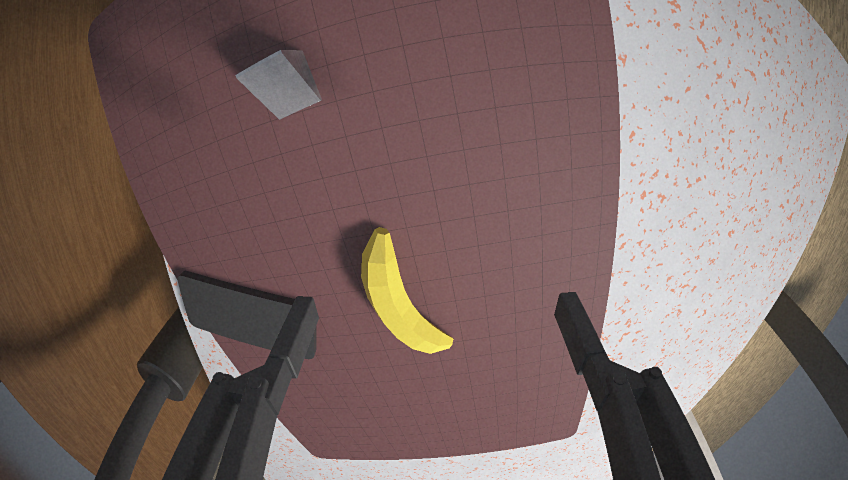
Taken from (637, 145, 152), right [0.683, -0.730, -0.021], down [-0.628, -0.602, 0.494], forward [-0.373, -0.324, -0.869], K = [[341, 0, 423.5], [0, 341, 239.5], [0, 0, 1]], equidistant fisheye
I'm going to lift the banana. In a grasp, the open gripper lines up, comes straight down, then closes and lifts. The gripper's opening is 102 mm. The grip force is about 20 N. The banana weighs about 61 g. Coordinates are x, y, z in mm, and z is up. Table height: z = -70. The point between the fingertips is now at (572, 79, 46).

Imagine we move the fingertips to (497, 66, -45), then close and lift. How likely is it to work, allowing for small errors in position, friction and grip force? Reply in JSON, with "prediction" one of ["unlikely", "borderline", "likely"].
{"prediction": "unlikely"}

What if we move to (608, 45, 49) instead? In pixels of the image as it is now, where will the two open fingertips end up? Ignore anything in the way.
(435, 310) and (654, 297)

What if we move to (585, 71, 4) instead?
(367, 249) and (561, 246)
